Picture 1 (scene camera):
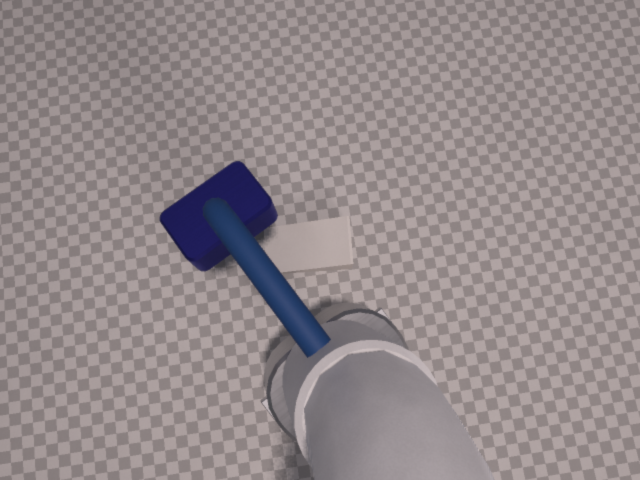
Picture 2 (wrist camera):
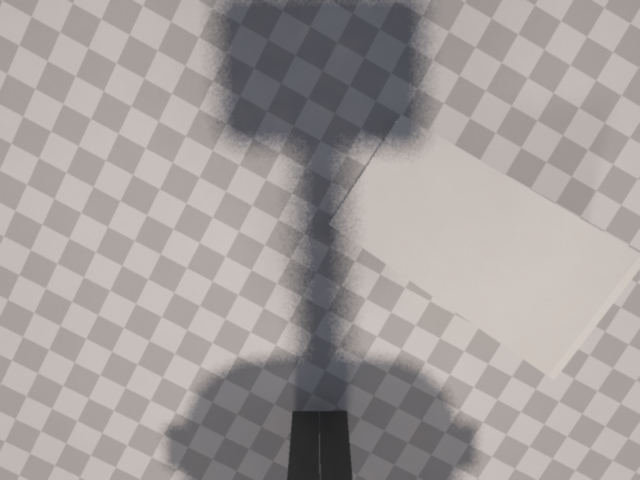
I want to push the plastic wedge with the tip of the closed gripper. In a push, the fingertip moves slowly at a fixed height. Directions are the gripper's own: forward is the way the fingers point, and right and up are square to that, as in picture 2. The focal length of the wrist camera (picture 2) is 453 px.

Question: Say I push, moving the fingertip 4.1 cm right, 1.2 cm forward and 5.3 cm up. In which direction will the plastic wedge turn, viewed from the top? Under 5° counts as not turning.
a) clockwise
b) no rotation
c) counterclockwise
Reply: a
